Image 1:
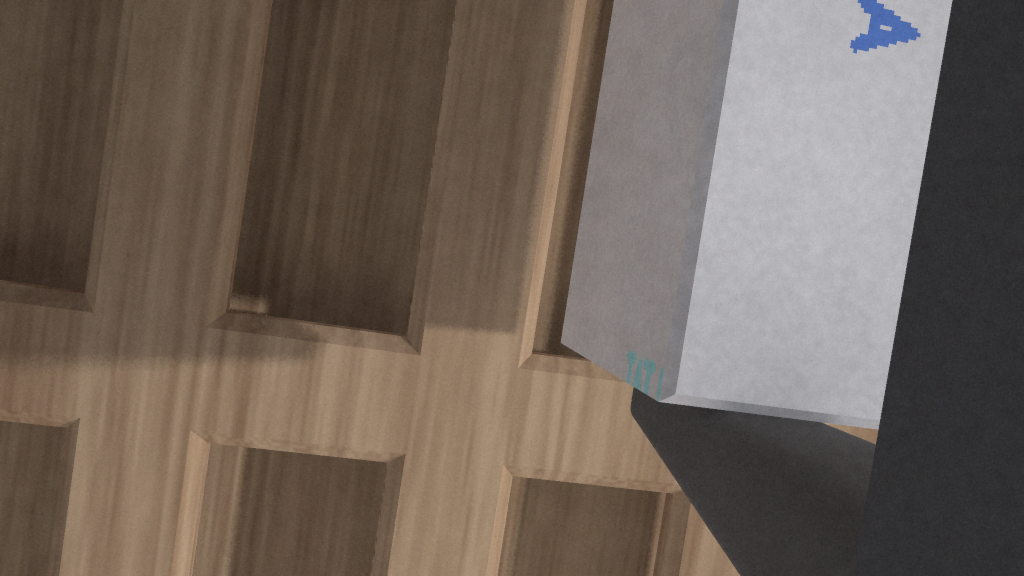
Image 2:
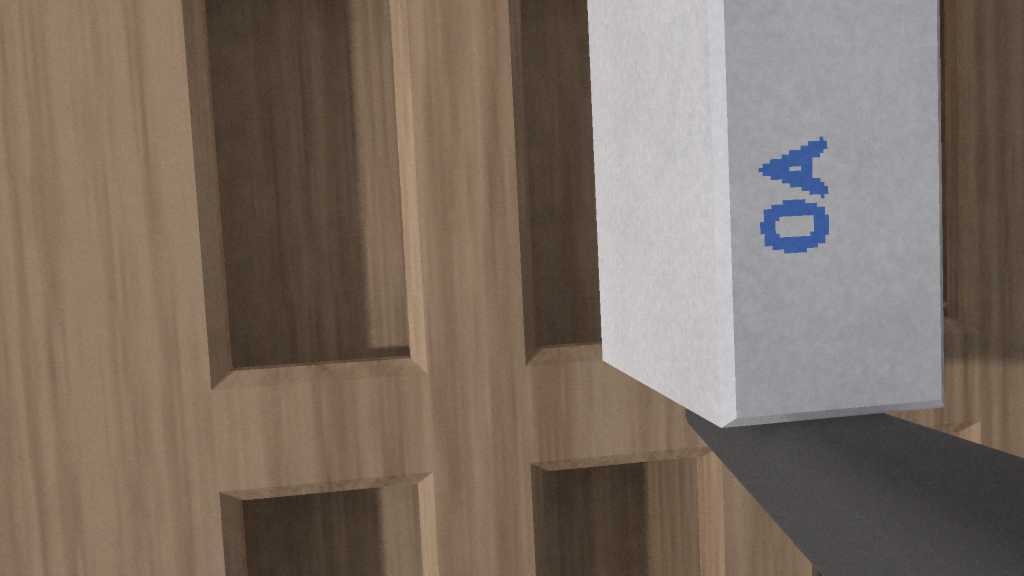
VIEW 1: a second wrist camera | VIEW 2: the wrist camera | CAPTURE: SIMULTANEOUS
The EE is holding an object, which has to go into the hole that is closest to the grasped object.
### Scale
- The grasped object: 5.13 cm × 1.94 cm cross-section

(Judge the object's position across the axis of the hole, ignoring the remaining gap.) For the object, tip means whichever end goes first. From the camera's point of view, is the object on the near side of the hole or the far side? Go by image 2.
The far side.
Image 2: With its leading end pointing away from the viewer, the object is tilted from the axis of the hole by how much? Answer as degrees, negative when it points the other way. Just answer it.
0.0
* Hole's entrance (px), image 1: (649, 167)
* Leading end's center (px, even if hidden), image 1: (669, 142)
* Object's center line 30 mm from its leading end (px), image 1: (790, 106)
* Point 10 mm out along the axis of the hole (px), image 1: (674, 161)
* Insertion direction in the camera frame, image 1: [-0.16, -0.07, 0.99]
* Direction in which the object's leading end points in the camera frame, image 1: [-0.16, -0.07, 0.99]
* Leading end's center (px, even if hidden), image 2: (669, 142)
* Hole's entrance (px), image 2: (615, 142)
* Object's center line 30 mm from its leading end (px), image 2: (790, 106)
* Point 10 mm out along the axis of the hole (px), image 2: (637, 134)
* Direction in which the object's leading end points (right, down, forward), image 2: [-0.16, -0.07, 0.99]
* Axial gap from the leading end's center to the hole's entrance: 0.0143 m
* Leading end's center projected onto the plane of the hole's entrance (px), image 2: (633, 153)
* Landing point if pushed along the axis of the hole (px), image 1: (633, 153)
